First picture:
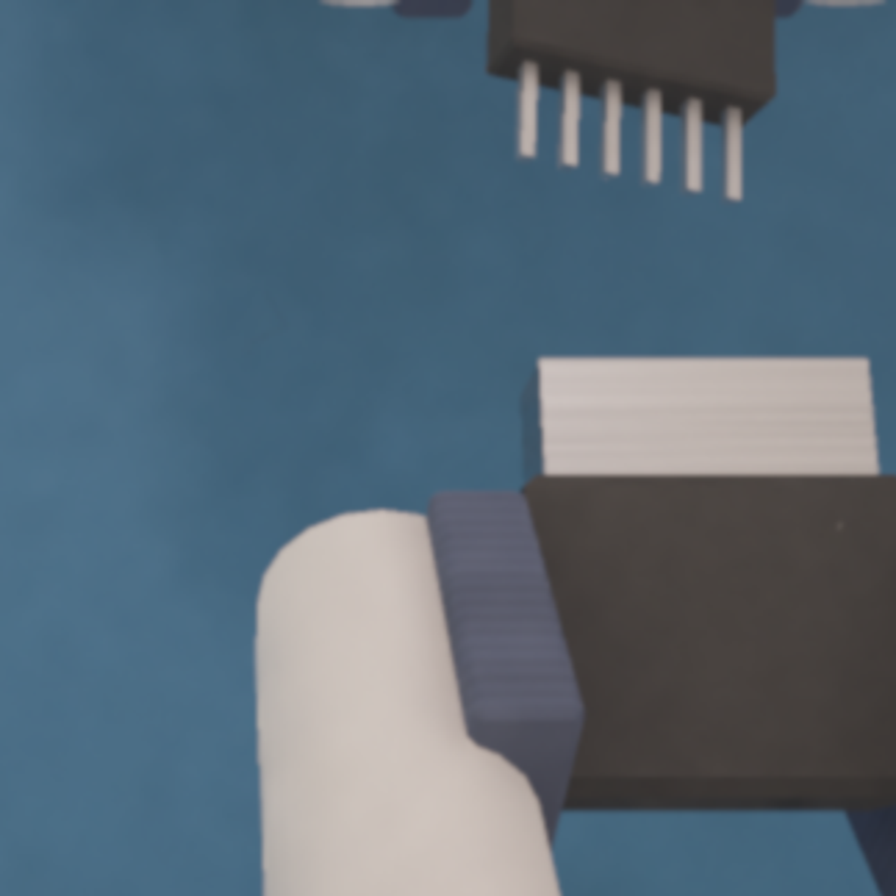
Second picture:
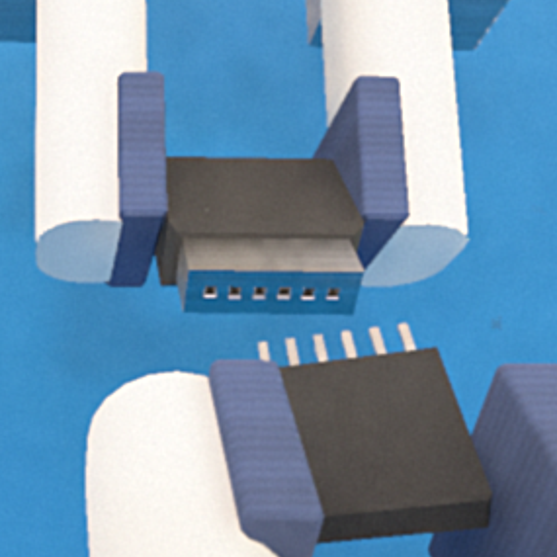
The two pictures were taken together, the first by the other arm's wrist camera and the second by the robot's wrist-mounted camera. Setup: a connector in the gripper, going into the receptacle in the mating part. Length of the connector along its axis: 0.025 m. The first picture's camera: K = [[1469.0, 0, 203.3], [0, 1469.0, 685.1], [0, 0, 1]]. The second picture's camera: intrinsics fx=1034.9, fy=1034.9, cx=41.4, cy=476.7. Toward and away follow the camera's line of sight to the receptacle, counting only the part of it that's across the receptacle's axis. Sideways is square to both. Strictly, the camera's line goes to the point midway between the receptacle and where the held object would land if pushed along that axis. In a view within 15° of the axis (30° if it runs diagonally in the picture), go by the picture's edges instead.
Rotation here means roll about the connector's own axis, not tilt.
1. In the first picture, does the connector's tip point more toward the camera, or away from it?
toward
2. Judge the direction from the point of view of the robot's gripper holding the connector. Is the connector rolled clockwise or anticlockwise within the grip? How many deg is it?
anticlockwise, 13.2 deg
